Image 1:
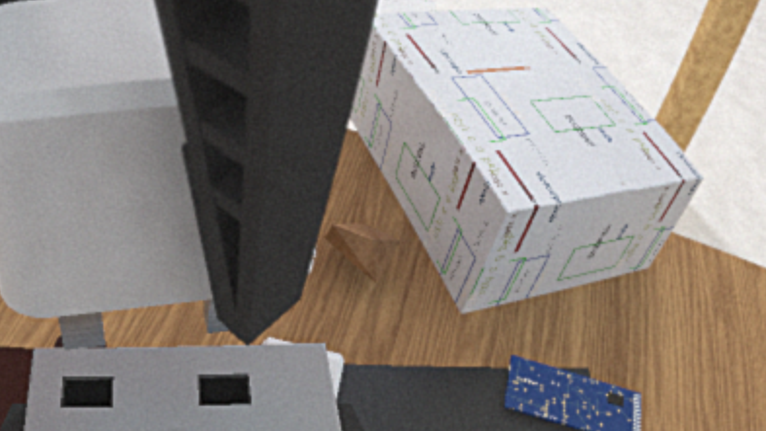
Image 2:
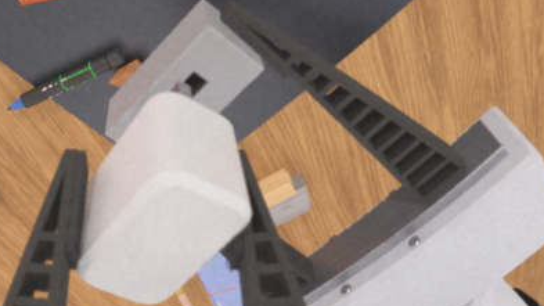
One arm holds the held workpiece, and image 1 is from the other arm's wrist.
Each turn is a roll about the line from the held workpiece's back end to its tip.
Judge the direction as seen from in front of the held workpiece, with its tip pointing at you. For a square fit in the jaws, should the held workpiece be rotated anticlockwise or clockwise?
Clockwise

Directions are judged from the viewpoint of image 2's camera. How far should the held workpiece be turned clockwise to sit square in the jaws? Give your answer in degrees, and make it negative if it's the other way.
-32

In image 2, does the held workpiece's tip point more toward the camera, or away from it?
Away

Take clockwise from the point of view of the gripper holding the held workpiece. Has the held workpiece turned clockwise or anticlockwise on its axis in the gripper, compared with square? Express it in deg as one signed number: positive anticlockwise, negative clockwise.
-32

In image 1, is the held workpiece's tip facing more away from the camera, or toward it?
Away

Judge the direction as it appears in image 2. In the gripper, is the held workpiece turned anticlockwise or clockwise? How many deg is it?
Clockwise, 32°
